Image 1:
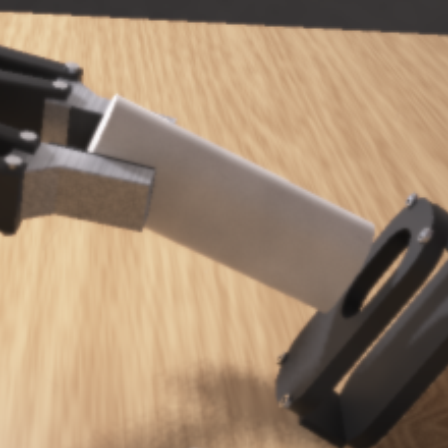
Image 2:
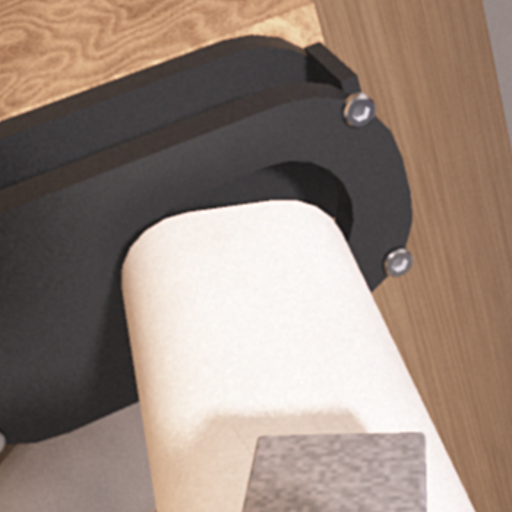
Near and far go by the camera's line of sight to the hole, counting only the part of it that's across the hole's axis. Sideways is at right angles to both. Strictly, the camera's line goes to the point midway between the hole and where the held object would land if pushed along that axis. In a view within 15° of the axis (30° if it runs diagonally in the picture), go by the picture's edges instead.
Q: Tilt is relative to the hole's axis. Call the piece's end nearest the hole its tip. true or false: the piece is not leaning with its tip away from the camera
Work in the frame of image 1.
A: true
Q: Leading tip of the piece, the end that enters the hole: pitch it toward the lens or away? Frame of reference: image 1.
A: Away
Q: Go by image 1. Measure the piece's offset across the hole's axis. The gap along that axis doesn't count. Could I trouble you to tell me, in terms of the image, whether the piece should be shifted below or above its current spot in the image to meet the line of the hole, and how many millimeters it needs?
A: Above, 3.8 mm
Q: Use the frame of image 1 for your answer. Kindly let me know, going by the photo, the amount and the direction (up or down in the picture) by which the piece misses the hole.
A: Down, 3.8 mm
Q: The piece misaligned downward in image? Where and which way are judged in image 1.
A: Yes
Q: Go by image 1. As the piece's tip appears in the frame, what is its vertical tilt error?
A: Tip tilted up
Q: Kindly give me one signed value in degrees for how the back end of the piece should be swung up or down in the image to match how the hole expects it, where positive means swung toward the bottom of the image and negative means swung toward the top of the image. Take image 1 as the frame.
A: -8°
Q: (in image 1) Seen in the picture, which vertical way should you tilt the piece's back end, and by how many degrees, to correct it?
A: Up, 8°
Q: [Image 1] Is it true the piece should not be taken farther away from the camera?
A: Yes
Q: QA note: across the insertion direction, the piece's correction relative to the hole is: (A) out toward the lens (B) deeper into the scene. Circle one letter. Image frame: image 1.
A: A
